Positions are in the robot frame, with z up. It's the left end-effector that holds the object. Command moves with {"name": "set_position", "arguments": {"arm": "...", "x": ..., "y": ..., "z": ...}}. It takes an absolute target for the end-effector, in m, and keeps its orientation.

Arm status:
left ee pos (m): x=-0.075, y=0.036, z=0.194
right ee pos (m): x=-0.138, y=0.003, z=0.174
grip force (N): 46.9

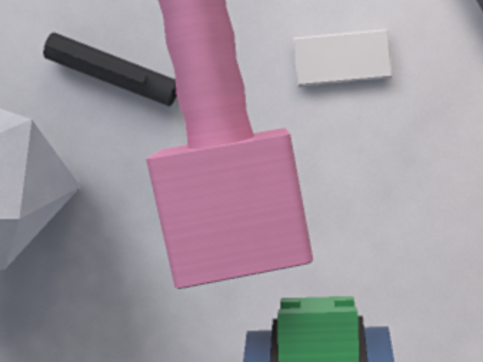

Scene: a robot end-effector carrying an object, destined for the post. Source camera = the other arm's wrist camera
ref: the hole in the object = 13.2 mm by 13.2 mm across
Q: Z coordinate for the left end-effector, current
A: 0.194 m
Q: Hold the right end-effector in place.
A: {"name": "set_position", "arguments": {"arm": "right", "x": -0.138, "y": 0.003, "z": 0.174}}
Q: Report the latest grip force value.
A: 46.9 N
